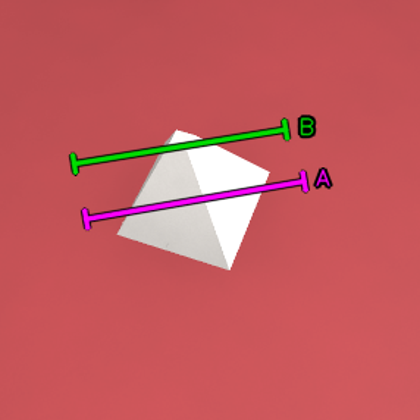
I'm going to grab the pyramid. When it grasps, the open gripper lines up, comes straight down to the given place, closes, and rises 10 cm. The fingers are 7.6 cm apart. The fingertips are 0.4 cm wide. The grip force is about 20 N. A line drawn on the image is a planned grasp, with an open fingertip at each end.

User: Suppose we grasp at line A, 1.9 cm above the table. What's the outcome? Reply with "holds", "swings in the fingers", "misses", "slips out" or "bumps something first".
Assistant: slips out
